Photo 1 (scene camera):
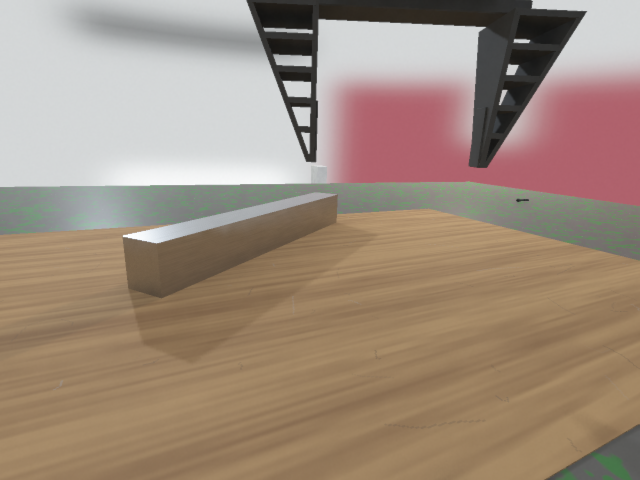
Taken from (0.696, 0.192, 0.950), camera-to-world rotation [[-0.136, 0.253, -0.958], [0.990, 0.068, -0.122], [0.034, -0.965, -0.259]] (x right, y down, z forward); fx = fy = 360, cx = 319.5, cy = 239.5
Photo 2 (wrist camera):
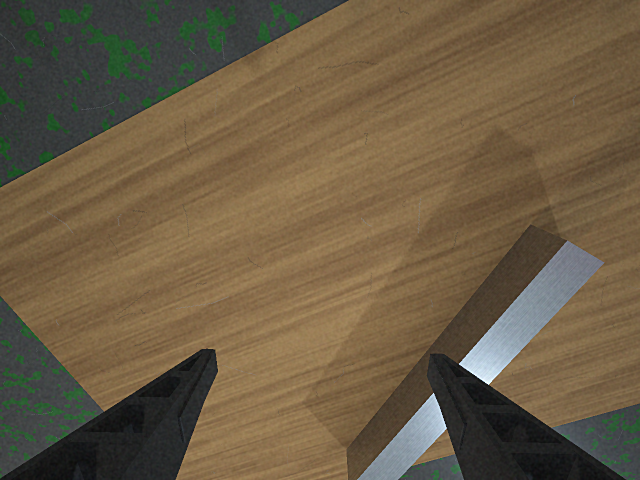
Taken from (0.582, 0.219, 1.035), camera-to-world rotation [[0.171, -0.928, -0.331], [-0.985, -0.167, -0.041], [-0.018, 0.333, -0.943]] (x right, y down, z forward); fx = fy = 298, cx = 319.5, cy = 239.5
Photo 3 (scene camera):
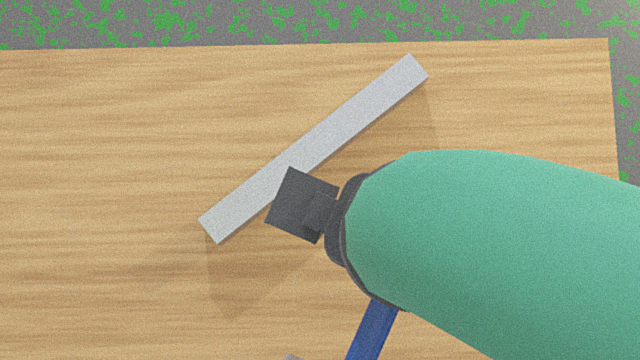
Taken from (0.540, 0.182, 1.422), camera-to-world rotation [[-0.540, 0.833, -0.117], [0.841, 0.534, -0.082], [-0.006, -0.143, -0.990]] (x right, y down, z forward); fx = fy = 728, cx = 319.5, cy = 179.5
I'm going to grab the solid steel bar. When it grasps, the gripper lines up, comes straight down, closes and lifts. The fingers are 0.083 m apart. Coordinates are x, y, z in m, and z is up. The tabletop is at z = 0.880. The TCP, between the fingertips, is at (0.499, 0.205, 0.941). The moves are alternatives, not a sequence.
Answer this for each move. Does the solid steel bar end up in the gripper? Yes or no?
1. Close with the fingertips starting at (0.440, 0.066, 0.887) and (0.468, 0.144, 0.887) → Yes
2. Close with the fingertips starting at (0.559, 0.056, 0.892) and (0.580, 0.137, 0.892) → No
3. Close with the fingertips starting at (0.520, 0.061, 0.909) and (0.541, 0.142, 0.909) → No
